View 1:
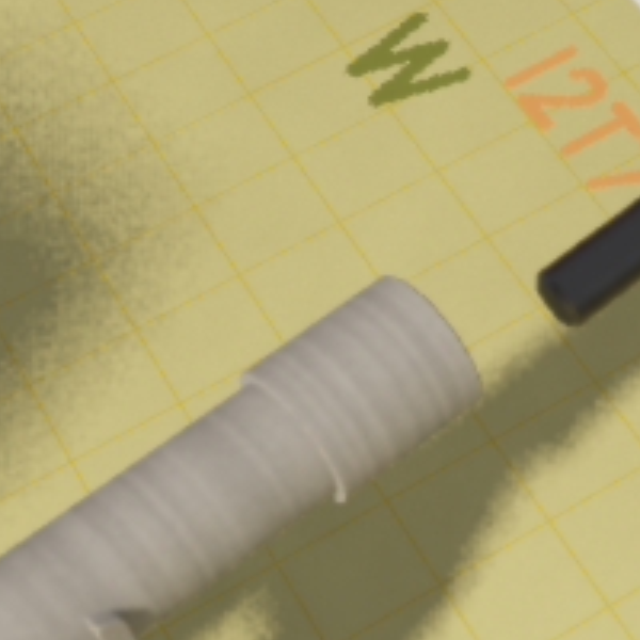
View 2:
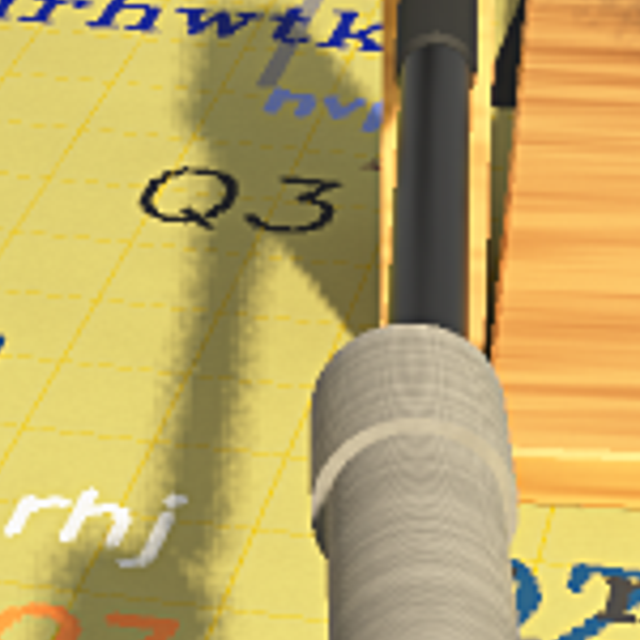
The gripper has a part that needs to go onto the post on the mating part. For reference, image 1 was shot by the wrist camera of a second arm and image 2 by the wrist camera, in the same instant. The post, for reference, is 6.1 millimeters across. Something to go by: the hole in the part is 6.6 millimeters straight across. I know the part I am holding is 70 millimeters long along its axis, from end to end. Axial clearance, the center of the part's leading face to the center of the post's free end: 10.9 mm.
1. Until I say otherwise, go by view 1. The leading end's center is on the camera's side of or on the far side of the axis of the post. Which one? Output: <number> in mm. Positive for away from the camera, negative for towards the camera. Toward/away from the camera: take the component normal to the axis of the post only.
-3.0
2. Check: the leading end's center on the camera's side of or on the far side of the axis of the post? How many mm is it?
camera's side, 3.0 mm
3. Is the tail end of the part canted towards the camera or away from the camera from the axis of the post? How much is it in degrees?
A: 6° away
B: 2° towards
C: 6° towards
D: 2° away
C
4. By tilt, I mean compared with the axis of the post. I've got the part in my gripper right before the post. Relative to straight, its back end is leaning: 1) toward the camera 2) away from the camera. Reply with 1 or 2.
1
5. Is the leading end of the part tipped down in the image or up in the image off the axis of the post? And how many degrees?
down, 1°
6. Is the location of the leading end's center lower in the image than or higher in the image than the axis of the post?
higher
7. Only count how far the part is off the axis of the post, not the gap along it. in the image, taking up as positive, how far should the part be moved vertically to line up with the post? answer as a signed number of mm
-3.8 mm
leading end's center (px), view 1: [432, 338]
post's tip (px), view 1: [553, 304]
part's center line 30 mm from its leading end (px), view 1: [129, 555]
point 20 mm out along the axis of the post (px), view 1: [369, 442]
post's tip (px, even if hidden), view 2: [425, 390]
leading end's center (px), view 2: [407, 410]
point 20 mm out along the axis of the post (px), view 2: [420, 545]
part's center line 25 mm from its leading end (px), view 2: [420, 594]
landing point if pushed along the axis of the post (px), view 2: [410, 331]
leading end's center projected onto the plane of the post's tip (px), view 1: [532, 263]
